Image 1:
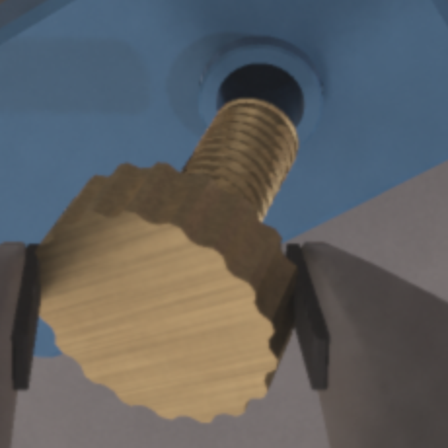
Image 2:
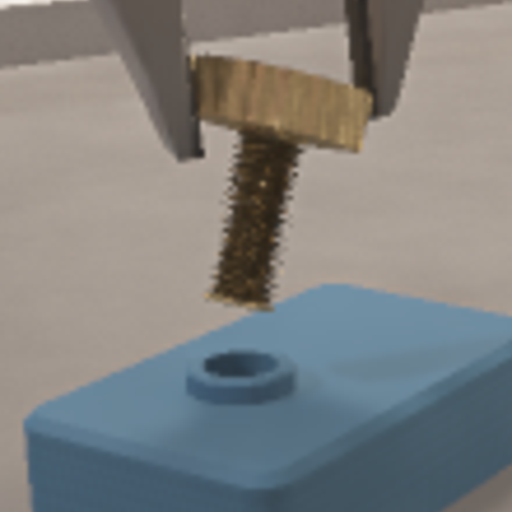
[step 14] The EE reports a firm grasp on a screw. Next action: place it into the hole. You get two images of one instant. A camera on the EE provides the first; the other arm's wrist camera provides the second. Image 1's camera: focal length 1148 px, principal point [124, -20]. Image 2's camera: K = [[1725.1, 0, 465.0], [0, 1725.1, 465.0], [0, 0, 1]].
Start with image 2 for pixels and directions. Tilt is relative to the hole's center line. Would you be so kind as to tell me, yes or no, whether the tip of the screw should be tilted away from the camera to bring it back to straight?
Yes
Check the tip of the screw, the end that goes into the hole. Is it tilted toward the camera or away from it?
Toward the camera
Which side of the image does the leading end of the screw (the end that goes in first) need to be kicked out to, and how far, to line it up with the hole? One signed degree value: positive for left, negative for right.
-13°
